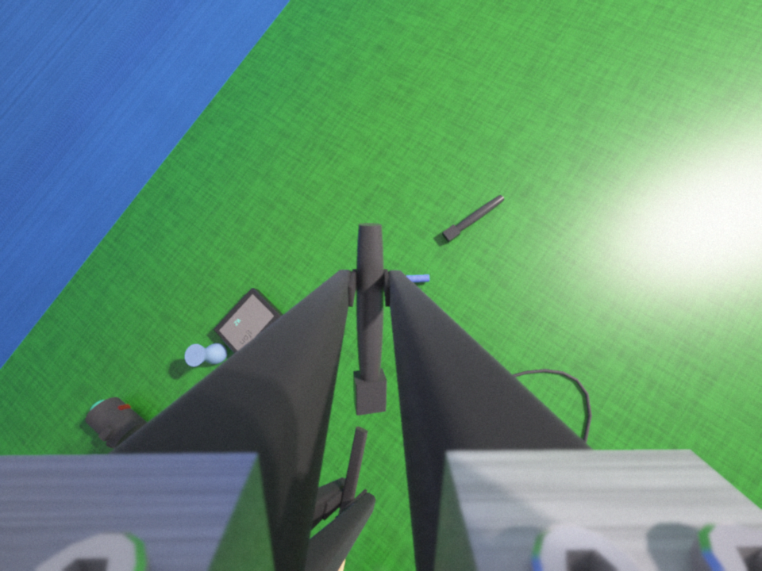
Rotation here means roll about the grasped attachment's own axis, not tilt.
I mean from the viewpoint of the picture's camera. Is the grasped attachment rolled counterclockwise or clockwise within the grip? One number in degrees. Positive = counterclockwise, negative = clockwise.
+11
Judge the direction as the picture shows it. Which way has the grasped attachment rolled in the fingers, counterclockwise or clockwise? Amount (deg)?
Counterclockwise, 11°
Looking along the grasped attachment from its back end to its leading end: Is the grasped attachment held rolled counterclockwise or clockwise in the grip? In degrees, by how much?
Counterclockwise, 11°
